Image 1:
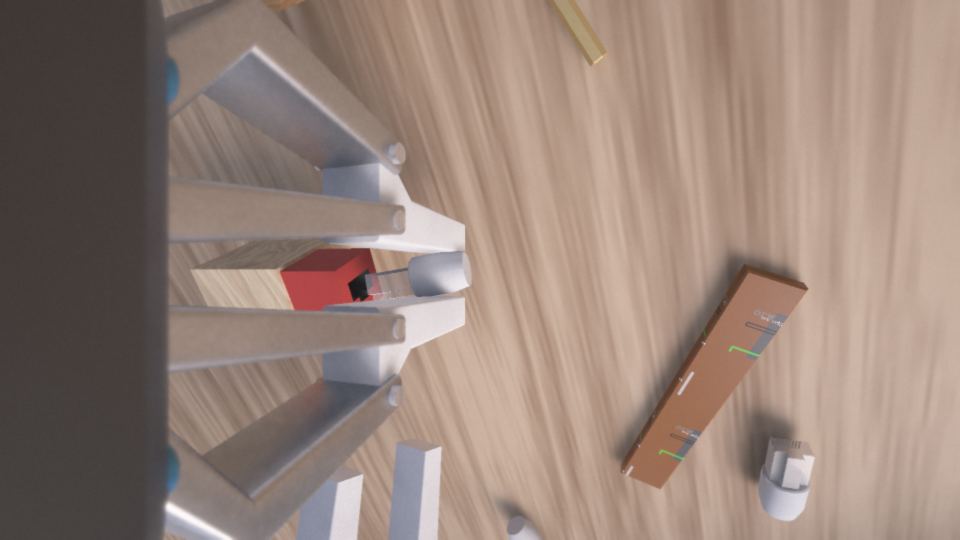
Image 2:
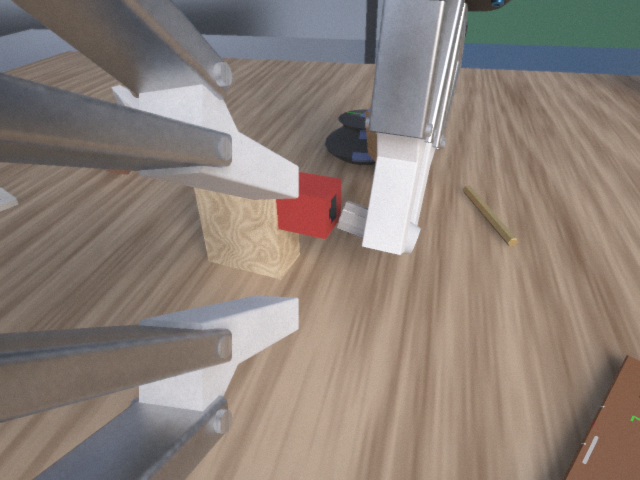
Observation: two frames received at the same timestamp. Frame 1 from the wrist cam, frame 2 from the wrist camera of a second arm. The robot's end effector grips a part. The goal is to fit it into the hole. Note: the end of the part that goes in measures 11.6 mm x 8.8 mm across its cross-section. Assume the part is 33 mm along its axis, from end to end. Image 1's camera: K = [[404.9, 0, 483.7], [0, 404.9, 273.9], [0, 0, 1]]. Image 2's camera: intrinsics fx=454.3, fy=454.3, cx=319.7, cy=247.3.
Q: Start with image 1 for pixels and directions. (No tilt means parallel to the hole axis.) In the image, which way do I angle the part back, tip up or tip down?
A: Tip up

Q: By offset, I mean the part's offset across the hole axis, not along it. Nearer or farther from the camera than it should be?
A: farther

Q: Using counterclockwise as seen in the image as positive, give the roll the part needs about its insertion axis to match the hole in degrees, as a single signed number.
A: 25.7

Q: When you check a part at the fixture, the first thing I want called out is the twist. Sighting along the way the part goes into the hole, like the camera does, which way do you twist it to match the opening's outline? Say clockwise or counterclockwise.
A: counterclockwise

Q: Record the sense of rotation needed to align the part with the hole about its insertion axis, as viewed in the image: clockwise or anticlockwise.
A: anticlockwise

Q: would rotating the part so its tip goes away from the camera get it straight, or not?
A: yes

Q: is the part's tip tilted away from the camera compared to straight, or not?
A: no

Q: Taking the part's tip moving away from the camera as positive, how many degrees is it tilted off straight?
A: -10.5°
